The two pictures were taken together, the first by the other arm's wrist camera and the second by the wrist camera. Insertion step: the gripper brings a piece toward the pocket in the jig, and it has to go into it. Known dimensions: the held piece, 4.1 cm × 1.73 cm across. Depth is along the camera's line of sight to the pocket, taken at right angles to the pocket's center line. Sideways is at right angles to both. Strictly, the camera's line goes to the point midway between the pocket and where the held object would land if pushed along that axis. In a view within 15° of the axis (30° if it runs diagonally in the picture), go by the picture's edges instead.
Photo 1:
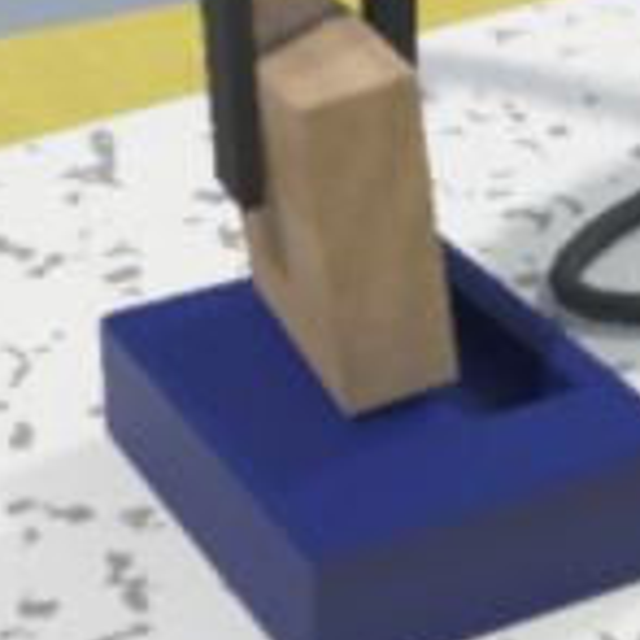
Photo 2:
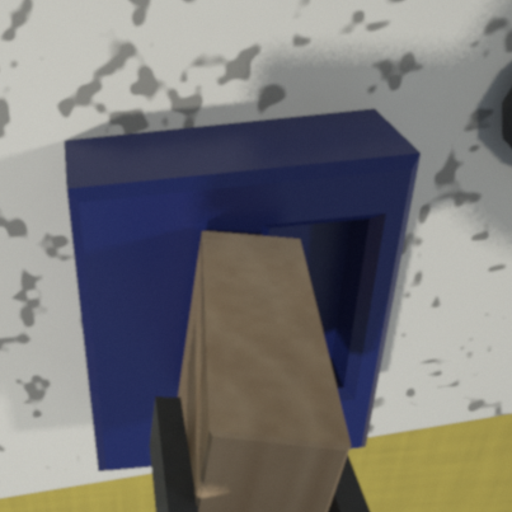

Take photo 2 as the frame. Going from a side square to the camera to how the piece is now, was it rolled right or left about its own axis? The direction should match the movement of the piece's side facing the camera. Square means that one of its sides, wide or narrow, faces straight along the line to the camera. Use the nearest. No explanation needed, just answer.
Right
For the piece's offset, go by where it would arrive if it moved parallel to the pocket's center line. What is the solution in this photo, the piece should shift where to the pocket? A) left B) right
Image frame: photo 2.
B
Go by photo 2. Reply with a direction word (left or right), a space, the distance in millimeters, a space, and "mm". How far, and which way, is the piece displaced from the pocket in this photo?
left 14.3 mm
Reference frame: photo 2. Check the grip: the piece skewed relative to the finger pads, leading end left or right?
Right
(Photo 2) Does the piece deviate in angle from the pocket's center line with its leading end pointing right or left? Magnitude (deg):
Right, 8 deg
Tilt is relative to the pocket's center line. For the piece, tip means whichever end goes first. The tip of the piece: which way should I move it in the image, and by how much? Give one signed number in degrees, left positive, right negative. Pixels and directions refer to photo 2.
8°
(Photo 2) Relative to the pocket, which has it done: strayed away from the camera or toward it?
toward
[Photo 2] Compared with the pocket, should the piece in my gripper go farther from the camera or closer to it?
It should go farther from the camera.
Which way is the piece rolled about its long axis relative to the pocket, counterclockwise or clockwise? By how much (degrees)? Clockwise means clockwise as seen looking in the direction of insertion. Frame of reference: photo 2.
Clockwise, 7 deg
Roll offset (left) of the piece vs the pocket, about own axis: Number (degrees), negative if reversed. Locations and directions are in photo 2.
-7
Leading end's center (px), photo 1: (350, 330)
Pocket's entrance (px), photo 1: (456, 331)
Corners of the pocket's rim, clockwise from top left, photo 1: (338, 286), (438, 260), (584, 379), (476, 411)
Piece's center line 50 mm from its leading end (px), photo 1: (302, 35)
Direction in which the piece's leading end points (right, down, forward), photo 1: [0.16, 0.81, 0.56]
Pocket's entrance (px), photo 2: (312, 320)
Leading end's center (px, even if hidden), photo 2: (233, 323)
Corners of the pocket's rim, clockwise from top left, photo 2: (272, 233), (373, 223), (347, 393), (260, 401)
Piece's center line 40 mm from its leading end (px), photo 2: (247, 483)
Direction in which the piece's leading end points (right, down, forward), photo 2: [0.12, -0.57, 0.81]
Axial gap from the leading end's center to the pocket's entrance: 3.1 mm
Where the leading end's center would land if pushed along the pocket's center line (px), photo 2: (230, 314)
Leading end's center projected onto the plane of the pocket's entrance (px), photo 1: (350, 347)
